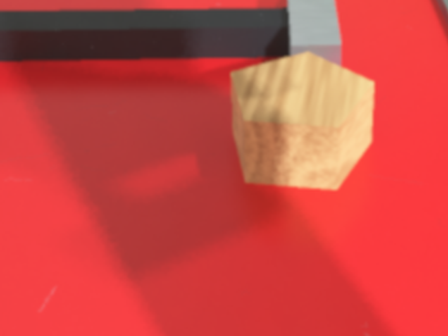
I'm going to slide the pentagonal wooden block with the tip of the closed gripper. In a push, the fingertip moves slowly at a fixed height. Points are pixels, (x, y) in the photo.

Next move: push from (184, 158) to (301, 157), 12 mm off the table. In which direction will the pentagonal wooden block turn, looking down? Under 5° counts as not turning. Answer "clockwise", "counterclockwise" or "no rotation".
counterclockwise
